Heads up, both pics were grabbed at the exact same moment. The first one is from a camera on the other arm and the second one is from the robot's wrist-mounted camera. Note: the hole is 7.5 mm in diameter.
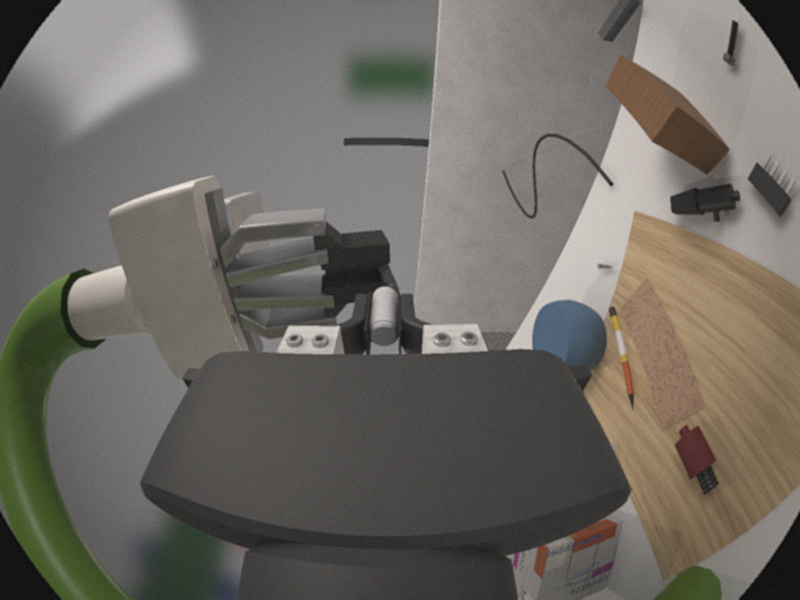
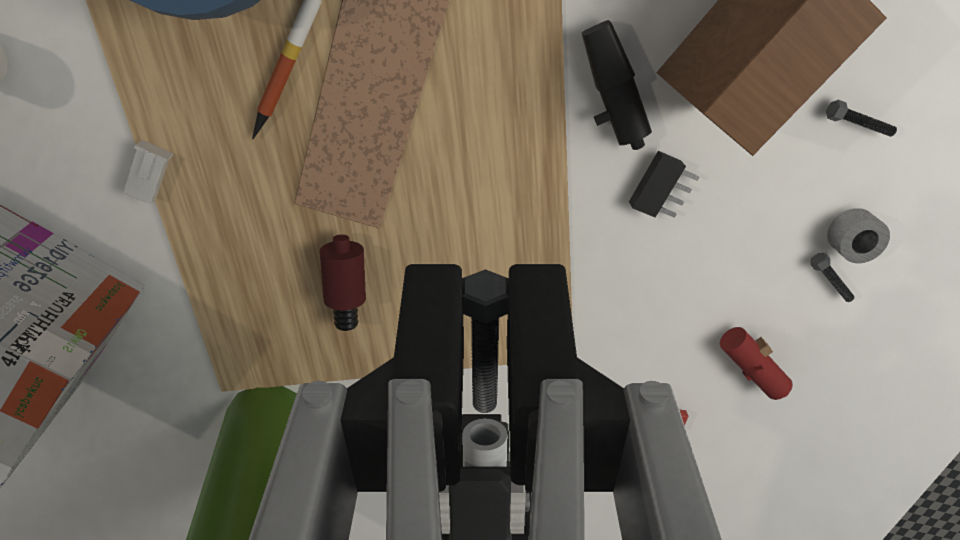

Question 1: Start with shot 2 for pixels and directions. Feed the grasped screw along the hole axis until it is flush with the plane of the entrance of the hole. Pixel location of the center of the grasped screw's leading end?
(484, 424)

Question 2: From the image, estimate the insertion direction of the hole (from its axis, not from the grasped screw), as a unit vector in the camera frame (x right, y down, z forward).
[0.00, 0.86, 0.51]

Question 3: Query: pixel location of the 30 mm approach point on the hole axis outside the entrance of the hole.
(484, 331)

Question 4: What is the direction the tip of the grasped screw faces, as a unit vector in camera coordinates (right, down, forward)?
[0.00, 0.74, 0.67]

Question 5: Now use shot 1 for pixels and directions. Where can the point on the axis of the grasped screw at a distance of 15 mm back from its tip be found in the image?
(387, 275)

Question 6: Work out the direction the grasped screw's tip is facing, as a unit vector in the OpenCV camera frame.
[0.22, 0.51, -0.83]

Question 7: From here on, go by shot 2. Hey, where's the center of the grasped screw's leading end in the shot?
(484, 403)

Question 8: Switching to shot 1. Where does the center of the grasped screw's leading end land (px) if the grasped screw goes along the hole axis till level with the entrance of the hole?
(393, 297)

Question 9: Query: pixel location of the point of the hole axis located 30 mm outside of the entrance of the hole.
(386, 268)

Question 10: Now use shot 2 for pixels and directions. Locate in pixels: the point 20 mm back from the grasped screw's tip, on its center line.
(485, 347)

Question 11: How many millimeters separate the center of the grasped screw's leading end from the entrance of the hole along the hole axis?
6.5 mm

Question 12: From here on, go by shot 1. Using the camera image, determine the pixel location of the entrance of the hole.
(385, 297)

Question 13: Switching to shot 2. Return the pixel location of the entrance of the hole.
(484, 434)

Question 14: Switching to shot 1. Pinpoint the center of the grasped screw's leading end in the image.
(393, 290)

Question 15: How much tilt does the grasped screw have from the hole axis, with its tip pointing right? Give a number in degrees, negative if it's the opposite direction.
11

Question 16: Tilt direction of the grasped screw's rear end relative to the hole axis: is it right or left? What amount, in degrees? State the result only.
11 degrees left

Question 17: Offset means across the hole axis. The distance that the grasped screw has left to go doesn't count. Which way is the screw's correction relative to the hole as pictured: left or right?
Left

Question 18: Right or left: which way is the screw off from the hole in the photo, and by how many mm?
Right, 3.4 mm

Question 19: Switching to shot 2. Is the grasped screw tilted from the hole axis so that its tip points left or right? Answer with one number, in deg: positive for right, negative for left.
0
